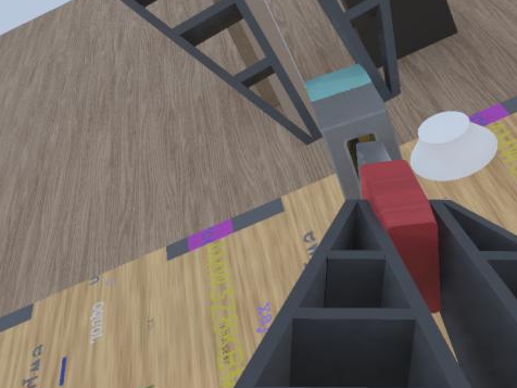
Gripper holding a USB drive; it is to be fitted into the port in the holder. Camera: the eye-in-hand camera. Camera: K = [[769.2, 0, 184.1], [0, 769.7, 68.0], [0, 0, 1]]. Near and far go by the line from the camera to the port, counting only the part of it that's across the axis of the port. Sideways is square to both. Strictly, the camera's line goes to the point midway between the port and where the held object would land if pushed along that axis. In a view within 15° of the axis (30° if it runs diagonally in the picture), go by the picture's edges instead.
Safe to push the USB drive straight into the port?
Not yet. Twist the USB drive 12° counterclockwise, as seen from its tail end. Then guide it straight in.
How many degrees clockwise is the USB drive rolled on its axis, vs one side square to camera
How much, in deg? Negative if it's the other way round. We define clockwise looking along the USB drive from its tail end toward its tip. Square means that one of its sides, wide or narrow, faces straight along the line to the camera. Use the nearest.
17
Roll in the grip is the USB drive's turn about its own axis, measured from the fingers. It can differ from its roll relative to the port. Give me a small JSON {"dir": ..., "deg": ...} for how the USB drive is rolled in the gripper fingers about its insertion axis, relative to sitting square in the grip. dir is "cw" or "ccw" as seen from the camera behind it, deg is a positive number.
{"dir": "ccw", "deg": 8}
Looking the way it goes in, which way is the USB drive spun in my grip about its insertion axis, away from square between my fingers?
Counterclockwise
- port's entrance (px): (369, 166)
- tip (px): (370, 171)
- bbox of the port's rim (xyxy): [345, 132, 392, 199]
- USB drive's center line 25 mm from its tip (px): (405, 251)
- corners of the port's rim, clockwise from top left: (345, 141), (373, 132), (392, 191), (365, 199)
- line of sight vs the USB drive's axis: 30°
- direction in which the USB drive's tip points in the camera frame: [0.02, -0.35, 0.94]
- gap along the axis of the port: 2 mm
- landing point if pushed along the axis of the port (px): (368, 166)
